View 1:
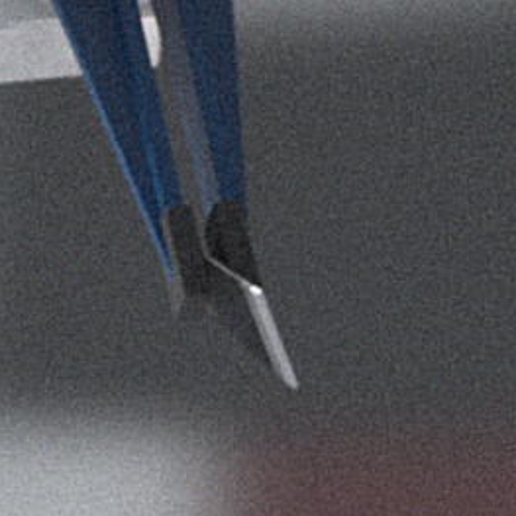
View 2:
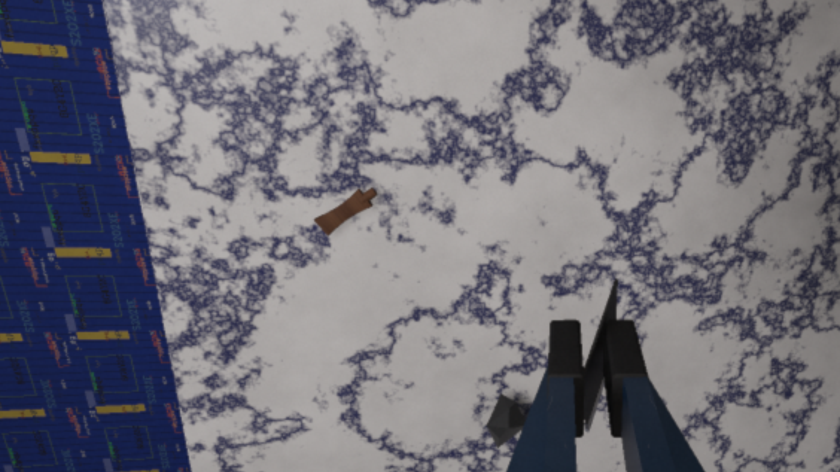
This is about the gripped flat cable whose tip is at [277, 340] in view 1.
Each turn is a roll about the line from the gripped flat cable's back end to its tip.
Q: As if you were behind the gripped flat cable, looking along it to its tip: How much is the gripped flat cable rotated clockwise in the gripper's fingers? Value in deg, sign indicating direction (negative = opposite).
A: 20
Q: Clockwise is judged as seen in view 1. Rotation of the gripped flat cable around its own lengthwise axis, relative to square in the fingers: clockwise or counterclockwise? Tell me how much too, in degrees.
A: counterclockwise, 20°
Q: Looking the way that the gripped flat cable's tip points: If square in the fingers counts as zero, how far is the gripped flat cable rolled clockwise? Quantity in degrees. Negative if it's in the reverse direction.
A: 20
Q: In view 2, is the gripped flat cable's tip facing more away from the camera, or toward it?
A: away
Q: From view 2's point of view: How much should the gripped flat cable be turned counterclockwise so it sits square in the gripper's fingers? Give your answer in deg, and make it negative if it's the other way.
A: 20
